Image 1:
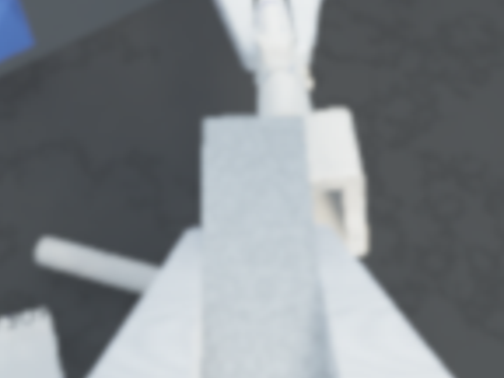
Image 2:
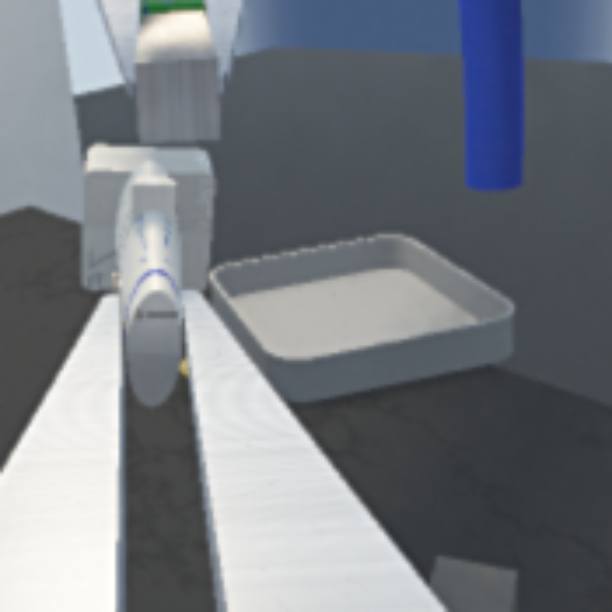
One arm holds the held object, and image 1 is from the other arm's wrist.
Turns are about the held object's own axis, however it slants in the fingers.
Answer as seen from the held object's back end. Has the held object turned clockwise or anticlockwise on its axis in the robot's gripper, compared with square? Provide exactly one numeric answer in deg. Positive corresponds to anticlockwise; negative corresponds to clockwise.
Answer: -6
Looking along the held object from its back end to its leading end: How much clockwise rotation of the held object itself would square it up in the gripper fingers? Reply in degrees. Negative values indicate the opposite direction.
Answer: -6
